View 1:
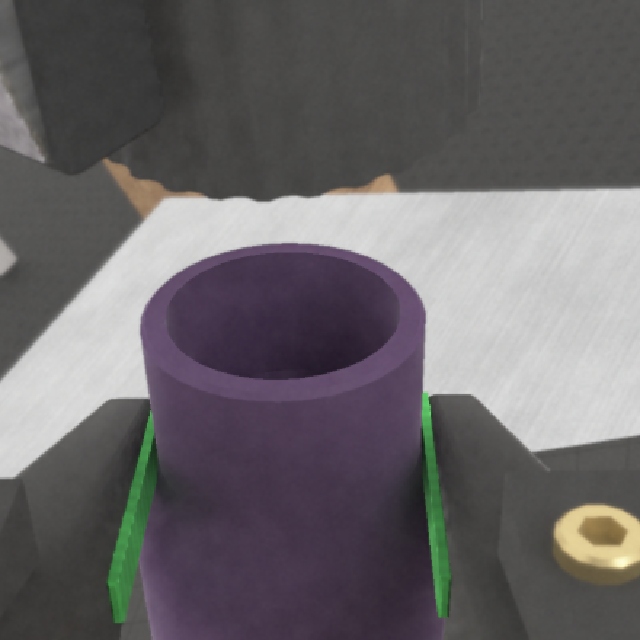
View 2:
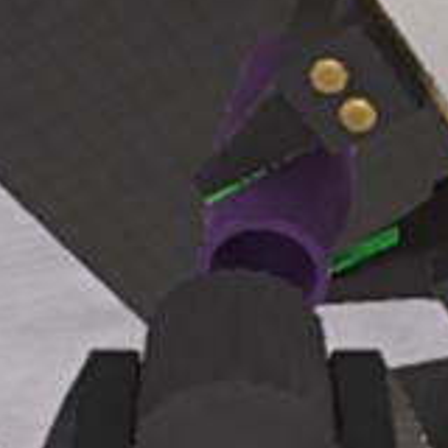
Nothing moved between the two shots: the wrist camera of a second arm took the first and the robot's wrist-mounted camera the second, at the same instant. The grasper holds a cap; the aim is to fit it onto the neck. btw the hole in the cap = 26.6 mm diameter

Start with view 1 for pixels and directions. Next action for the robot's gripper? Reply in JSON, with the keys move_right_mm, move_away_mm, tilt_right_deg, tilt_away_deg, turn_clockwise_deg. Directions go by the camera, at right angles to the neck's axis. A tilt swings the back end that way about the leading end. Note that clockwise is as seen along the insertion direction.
{"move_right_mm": -1.0, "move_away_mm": -2.7, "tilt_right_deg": 4, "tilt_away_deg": 7, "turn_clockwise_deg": 0}
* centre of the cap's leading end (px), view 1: x=284, y=89
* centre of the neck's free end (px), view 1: x=283, y=310
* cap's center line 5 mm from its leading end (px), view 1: x=277, y=28
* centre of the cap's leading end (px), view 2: x=235, y=342
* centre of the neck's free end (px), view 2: x=262, y=274
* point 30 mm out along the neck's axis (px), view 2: x=242, y=384
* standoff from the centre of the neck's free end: 0.0186 m
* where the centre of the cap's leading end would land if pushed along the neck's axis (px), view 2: x=248, y=278
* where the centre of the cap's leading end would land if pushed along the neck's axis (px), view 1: x=293, y=293
